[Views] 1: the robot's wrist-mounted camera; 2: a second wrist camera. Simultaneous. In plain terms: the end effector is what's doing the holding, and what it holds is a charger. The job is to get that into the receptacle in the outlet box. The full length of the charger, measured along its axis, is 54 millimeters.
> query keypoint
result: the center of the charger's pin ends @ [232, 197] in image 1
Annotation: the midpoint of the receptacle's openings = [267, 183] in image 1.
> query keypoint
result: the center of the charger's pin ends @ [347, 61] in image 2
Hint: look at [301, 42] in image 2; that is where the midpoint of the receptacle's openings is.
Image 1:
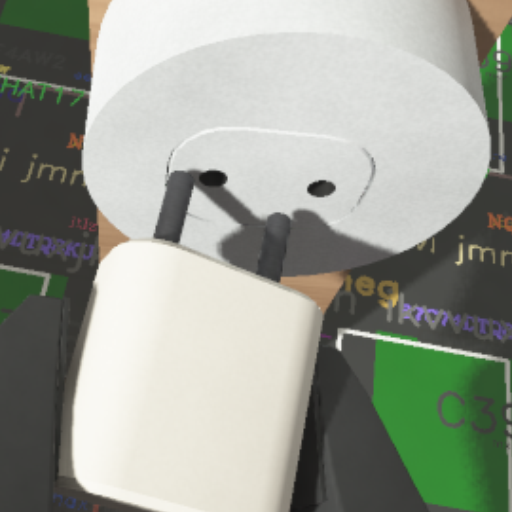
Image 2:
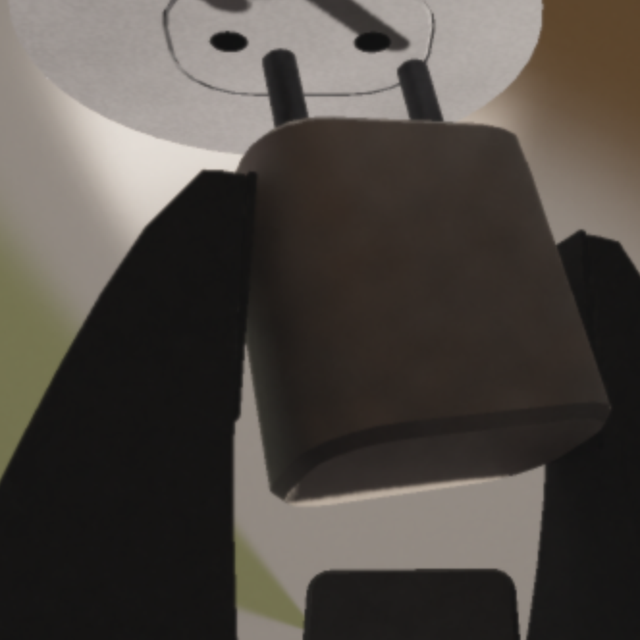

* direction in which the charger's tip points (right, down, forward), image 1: [0.22, -0.92, 0.32]
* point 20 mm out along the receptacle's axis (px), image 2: [302, 177]
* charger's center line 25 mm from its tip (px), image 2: [387, 225]
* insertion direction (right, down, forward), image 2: [-0.06, -0.92, 0.40]
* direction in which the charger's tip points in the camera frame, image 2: [-0.23, -0.86, 0.46]
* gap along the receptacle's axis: 3 mm
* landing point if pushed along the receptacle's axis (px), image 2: [346, 41]
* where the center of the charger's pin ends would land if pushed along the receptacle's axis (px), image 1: [233, 181]

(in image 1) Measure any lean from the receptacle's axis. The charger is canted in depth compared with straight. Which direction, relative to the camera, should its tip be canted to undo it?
Away from the camera

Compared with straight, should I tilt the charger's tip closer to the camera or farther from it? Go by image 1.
Farther from the camera.

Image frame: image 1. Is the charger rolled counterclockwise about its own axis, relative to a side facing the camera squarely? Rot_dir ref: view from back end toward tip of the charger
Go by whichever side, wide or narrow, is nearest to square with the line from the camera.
no

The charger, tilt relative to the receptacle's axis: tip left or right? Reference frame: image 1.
right

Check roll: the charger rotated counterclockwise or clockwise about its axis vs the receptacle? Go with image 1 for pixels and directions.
clockwise

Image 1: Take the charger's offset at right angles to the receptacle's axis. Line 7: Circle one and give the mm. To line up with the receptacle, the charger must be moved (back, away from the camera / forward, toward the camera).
Back, away from the camera, 1 mm

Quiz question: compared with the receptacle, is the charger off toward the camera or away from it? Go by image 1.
Toward it
